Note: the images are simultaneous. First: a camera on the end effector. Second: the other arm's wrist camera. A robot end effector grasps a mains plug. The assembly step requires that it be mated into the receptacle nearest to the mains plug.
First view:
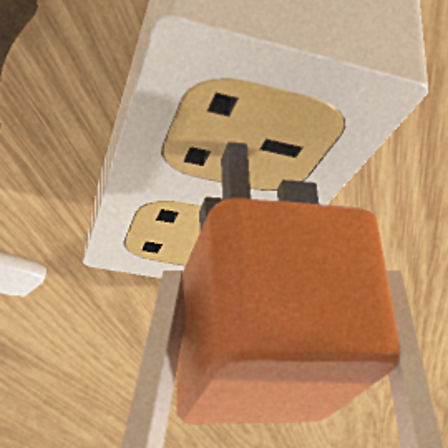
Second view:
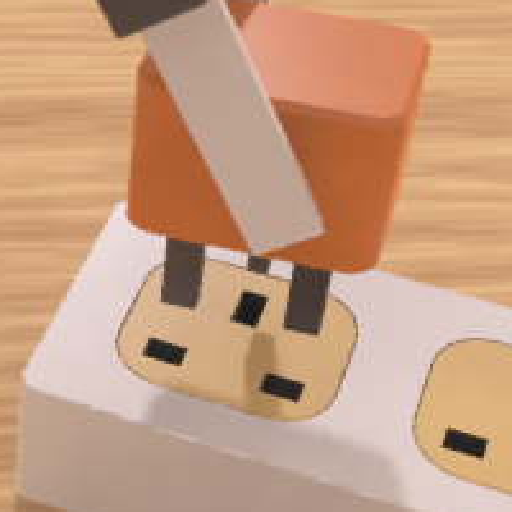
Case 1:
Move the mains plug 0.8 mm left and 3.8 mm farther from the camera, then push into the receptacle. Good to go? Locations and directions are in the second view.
No. That move goes the wrong way. Swing the mains plug's back end 2 deg right and 7 deg closer to the camera, pivoting on its tip. Roll it 3 deg clockwise, as seen from its back end. Shift the mains plug 0.8 mm left and 3.8 mm closer to the camera. Then guide it straight in.
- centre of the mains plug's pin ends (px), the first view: (263, 181)
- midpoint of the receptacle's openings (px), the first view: (249, 141)
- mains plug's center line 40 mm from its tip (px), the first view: (278, 363)
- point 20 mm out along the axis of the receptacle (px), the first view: (244, 221)
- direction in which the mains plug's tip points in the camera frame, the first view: [-0.08, -0.83, 0.55]
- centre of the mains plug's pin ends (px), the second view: (252, 284)
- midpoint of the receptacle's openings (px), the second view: (238, 335)
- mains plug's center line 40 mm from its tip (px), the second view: (282, 85)
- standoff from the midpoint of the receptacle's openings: 9.4 mm
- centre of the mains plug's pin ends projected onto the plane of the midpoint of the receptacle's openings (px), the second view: (245, 321)
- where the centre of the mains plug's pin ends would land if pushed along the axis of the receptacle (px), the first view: (265, 145)
